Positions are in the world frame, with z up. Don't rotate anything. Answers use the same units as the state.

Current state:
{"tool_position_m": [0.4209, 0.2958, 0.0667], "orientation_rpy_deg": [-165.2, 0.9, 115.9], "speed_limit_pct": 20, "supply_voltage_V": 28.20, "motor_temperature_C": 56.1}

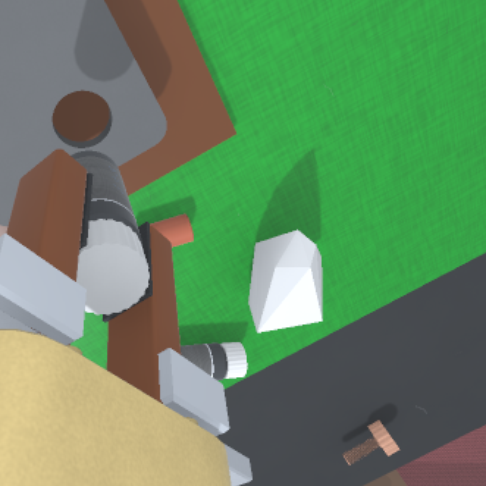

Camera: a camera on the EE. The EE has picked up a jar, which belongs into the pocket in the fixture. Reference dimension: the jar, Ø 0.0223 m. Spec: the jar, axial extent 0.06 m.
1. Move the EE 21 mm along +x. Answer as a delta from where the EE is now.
[0.0210, 0.0000, 0.0000]
